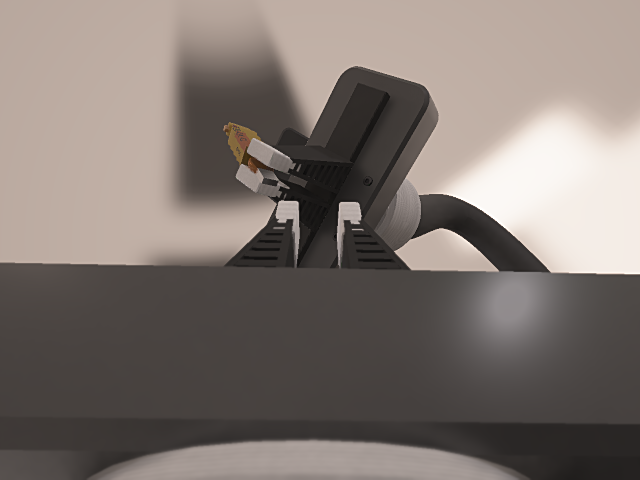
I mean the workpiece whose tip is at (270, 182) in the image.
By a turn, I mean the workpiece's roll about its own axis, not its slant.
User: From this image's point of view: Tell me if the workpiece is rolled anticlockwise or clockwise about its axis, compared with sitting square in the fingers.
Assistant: Anticlockwise
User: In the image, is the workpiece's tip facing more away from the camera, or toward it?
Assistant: Toward
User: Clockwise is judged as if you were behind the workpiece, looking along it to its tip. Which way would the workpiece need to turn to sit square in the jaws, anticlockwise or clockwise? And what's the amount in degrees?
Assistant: 10° anticlockwise
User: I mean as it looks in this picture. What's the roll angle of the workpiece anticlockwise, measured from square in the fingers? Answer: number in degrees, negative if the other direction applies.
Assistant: 10
